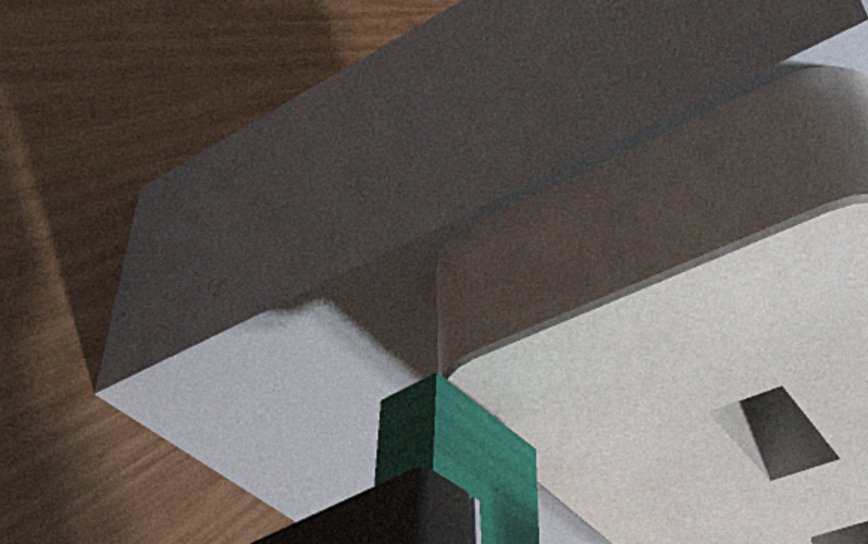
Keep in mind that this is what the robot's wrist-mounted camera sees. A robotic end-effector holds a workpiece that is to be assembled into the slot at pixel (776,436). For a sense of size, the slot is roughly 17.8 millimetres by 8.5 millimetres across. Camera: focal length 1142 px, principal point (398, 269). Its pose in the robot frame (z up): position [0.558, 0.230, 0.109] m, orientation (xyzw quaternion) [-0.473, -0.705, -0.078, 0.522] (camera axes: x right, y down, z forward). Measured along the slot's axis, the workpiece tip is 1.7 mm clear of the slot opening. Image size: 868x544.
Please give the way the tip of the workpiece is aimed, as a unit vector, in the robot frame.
[-1.00, 0.06, 0.01]
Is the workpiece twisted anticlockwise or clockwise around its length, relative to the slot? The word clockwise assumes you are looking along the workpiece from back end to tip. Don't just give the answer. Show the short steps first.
Across its tip, its midline runs from (438, 428) to (482, 408)
Matched to the slot, that would run from (436, 427) to (483, 409)
So it's rolled about 6° anticlockwise
So: Anticlockwise
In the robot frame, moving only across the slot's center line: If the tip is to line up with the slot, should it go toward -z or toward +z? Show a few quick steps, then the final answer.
Move to the right ≈ 33.8 mm, along [0.00, 0.39, 0.92]
Move away from the viewer ≈ 13.4 mm, along [0.00, 0.92, -0.39]
z: 33.8 × 0.92 + 13.4 × -0.39 = 25.9 mm
So: +z
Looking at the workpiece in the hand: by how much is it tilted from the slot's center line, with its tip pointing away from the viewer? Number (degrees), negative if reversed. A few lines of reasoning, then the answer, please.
Tip at (459, 418)
10 mm back along its center line: (458, 498)
If it were straight, that would be at (462, 500)
The difference has a component of 2.6 px toward the viewer
At about 5.2 px/mm, that's 2.6 / 5.2 = 0.5 mm
Its back end leans asin(0.5 / 10) = 3° that way, so its tip points away from the viewer
So: +3
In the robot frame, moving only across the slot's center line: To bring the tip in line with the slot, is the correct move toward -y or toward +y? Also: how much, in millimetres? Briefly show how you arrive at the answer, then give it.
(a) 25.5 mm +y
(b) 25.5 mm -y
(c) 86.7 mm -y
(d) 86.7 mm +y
Move to the right ≈ 33.8 mm, along [0.00, 0.39, 0.92]
Move away from the viewer ≈ 13.4 mm, along [0.00, 0.92, -0.39]
y: 33.8 × 0.39 + 13.4 × 0.92 = 25.5 mm
So: a
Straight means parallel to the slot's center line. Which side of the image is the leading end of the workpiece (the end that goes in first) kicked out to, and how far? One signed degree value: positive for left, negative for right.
-2°
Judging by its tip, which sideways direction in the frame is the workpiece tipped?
Right
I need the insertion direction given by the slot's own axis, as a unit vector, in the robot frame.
[-1.00, 0.00, 0.00]
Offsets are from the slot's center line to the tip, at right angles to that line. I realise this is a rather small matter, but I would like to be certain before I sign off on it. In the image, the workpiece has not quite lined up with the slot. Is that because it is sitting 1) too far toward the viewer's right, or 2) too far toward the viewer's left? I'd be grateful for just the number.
2
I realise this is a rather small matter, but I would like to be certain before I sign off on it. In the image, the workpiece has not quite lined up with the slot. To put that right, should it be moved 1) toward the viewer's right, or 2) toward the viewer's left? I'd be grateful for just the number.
1
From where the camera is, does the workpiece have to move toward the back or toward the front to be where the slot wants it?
back
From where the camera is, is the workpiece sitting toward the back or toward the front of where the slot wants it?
front
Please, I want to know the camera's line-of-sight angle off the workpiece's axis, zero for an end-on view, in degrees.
54°
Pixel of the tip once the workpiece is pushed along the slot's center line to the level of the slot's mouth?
(459, 405)
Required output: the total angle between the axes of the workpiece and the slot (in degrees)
3°
